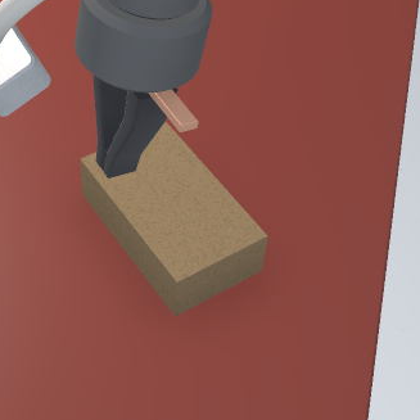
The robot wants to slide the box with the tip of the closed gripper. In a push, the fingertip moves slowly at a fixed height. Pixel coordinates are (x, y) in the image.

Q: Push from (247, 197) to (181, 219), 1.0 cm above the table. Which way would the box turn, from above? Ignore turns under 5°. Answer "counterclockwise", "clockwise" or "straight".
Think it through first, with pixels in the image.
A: In the image, it goes mostly left.
The center of mass is at (170, 214). Projected to the push's height, it's at (169, 223).
The push's line passes through the center of mass.
Pushing left, through the center of mass, slides it with almost no turn.
Answer: straight
